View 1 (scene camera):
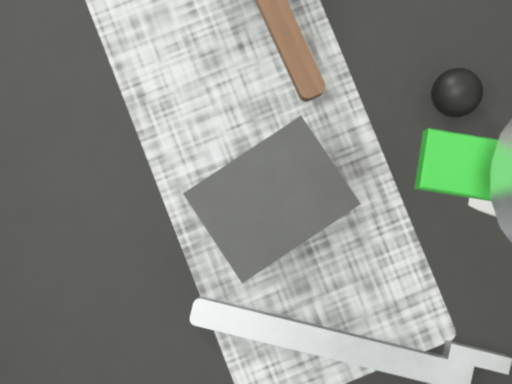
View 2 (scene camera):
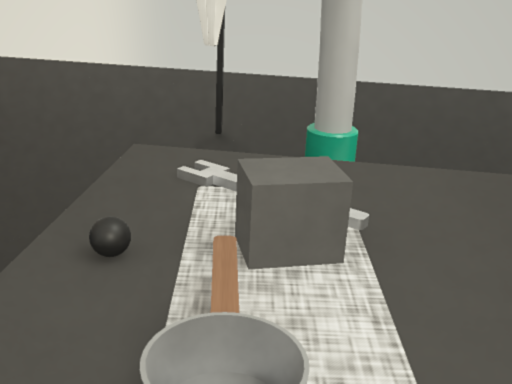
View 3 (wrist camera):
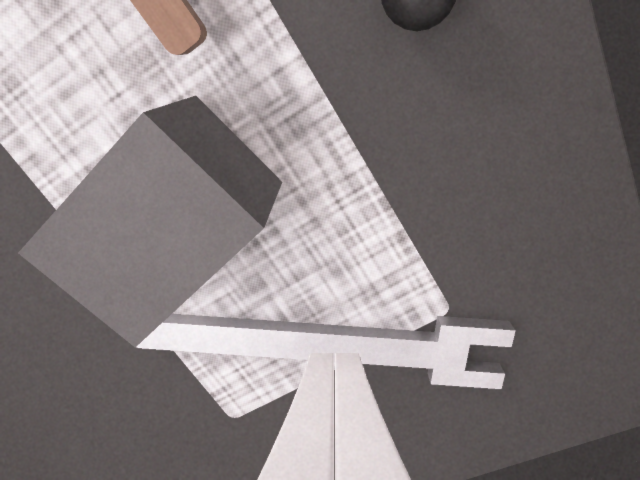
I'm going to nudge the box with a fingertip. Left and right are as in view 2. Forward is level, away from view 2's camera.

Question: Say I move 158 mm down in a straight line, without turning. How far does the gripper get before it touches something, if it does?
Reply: All the way
